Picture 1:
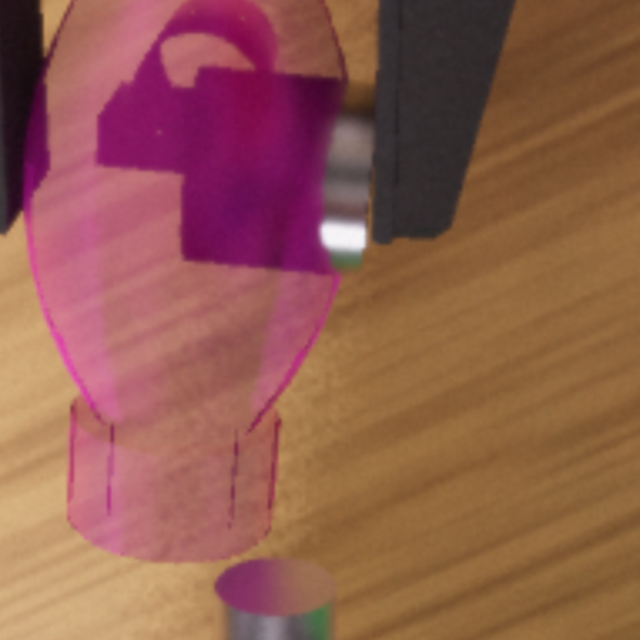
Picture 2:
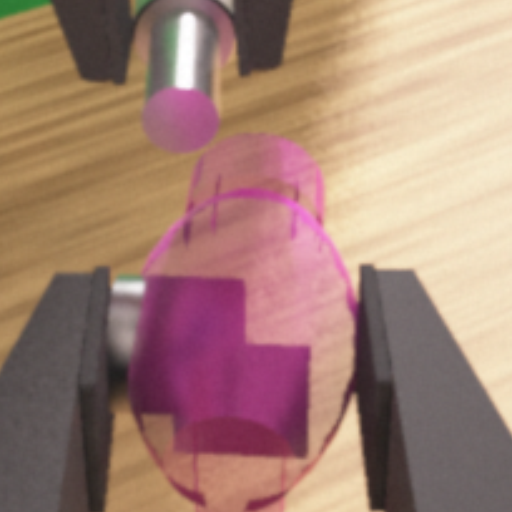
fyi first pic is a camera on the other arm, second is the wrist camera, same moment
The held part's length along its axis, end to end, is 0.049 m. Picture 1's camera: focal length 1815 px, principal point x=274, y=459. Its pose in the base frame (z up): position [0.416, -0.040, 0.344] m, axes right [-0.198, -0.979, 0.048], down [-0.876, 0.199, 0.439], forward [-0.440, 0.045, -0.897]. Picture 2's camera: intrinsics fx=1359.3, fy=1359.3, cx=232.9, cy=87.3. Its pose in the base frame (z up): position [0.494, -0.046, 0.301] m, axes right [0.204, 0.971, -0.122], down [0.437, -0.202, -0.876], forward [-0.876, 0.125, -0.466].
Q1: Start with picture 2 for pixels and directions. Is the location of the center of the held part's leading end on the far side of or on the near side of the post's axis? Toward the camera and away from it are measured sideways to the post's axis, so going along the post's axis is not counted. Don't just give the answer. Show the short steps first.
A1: Picture 2: leading end at x=257, y=188, post at x=180, y=120
Picture 1: leading end at x=169, y=517, post at x=275, y=585
Let g be the gap along the axis, d the offset away from picture 2's camera, and s the offset to the right in picture 2
s ≈ 10.0 mm
In picture 2 it looks 8.3 mm out along the axis: 0.51 g + 0.86 d - 0.05 s = 8.3
In picture 1 it looks 5.8 mm out along the axis: 0.88 g + 0.48 d + 0.04 s = 5.8
Solving: g = 0.8 mm, d = 9.7 mm
So: Far side

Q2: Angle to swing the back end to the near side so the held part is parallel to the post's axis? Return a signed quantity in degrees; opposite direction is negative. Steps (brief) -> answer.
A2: Leading end at x=257, y=188
30 mm back along its center line: x=242, y=341
If it were straight, that would be at x=263, y=338
The difference has a component of 3.6 px to the far side
At about 6.99 px/mm, that's 3.6 / 6.99 = 0.5 mm
Its back end leans asin(0.5 / 30) = 1° that way, so its leading end points to the near side
So: +1

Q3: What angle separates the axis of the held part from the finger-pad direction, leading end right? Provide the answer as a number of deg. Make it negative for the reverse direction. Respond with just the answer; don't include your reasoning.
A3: +4
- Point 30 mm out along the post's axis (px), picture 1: x=277, y=227
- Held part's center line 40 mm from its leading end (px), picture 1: x=199, y=50
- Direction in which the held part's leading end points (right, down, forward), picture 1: [-0.08, 0.91, 0.40]
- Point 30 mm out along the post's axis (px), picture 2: x=172, y=262
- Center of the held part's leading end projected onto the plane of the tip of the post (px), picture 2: x=257, y=185
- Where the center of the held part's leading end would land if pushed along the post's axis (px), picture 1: x=169, y=526

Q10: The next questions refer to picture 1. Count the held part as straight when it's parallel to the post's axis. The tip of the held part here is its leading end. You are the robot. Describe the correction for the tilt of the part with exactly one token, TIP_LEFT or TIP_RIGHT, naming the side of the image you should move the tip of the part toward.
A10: TIP_RIGHT
